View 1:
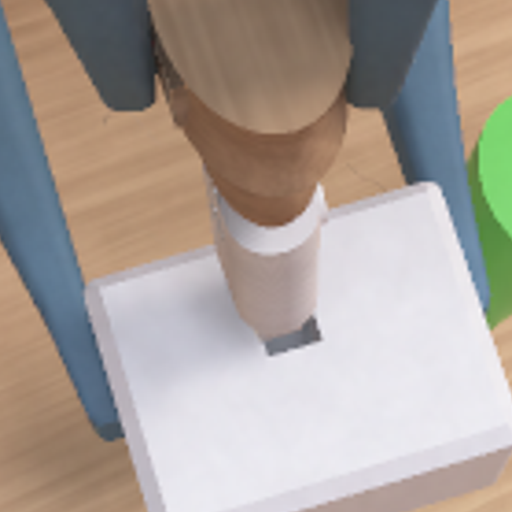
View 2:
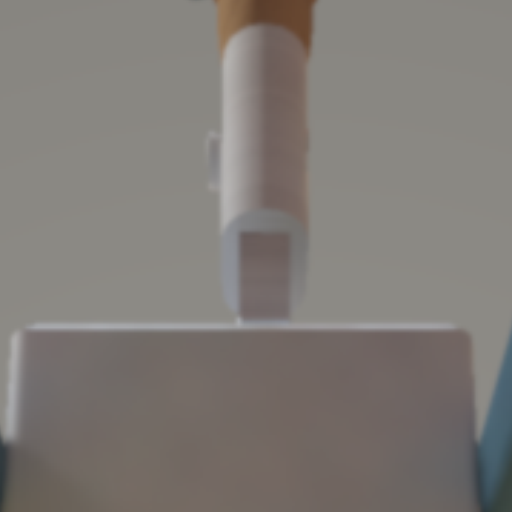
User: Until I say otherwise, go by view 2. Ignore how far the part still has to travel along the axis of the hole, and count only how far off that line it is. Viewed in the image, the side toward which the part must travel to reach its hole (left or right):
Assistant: Left
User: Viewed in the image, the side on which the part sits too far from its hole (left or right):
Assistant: Right
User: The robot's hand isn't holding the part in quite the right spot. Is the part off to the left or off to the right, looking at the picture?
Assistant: It's off to the right.
